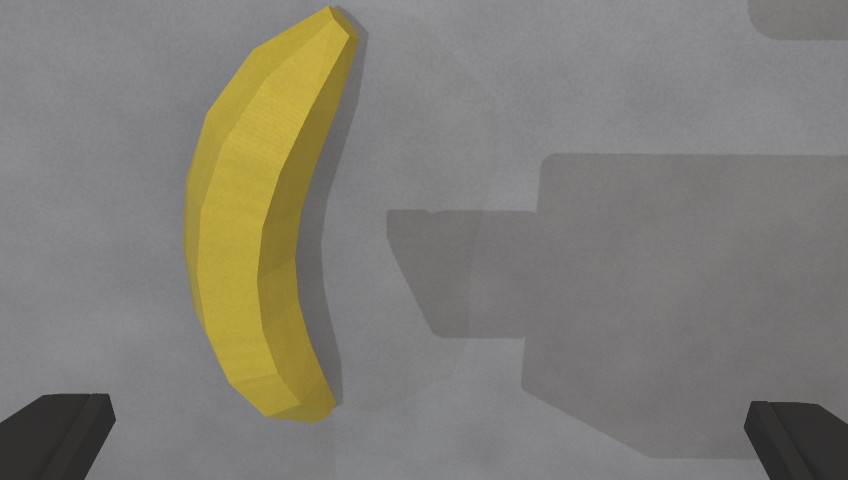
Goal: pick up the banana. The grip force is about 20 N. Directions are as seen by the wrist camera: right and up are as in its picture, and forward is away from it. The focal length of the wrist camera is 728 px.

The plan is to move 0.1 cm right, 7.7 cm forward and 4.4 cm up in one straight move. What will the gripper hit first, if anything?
The banana

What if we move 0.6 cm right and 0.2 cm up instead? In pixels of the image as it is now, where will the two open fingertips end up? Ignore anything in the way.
[162, 390] and [794, 398]
